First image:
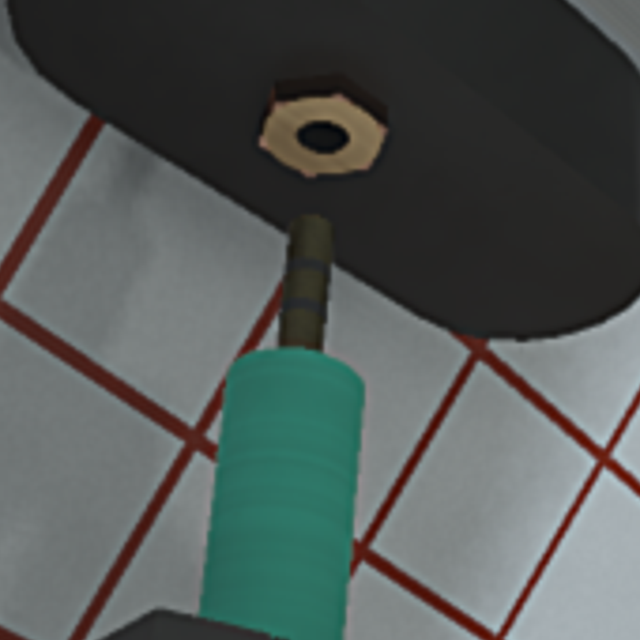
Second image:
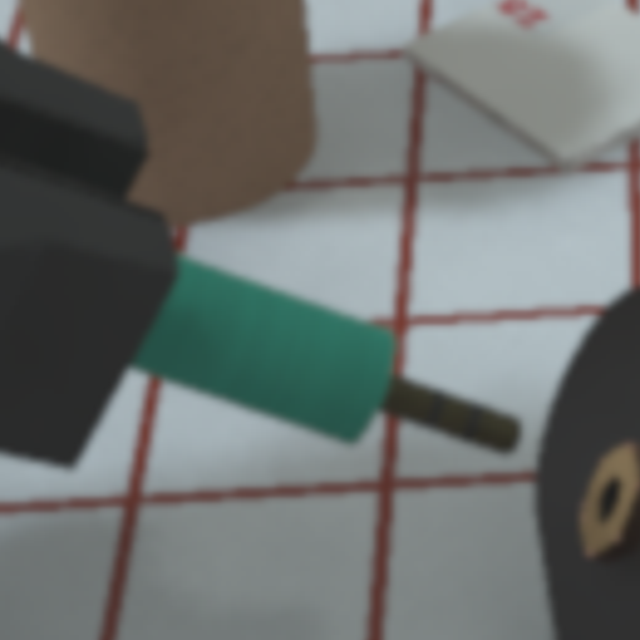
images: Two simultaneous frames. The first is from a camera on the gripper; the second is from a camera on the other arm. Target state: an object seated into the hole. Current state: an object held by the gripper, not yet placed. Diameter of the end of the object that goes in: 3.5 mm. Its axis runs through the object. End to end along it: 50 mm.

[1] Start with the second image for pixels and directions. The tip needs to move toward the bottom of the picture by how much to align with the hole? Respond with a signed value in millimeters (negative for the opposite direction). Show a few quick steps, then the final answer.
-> Tip at (516, 438), hole at (609, 499)
Gap along the axis ≈ 9.8 mm
Pushed straight in, it lands at (613, 473)
Its miss has a component of 25.7 px toward the top of the picture
Scale that way ≈ 11.82 px/mm
Offset = 25.7 / 11.82 = 2.2 mm
So: 2.2
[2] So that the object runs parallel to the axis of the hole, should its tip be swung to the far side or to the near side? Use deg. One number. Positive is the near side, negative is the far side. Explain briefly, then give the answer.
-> If it were straight, the object would be seen about 68° from end-on
It's seen about 71° from end-on
Its back end leans 71 - 68 = 3° to the far side, so its tip points to the near side
So: -3
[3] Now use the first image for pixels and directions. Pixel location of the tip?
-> (312, 223)
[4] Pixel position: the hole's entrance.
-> (322, 136)
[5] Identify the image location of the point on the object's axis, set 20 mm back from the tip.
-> (288, 457)
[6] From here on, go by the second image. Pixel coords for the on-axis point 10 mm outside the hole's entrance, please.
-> (509, 463)
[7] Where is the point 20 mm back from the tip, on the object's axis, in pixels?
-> (305, 364)
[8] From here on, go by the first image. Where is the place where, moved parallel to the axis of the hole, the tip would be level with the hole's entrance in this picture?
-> (316, 117)
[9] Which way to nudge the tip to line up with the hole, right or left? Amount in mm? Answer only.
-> 0.6 mm right
